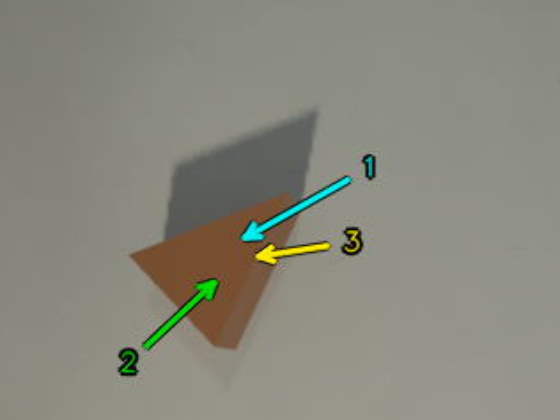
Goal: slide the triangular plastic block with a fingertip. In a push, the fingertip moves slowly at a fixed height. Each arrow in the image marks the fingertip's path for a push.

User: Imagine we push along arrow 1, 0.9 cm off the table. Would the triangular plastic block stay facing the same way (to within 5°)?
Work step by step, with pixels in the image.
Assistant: The push goes from [347, 180] to [245, 237].
In the image, it goes mostly left.
The center of mass is at [221, 270]. Projected to the push's height, it's at [225, 272].
The push's line passes above the center of mass.
Pushing left, above the center of mass, turns it counterclockwise.
Answer: No.
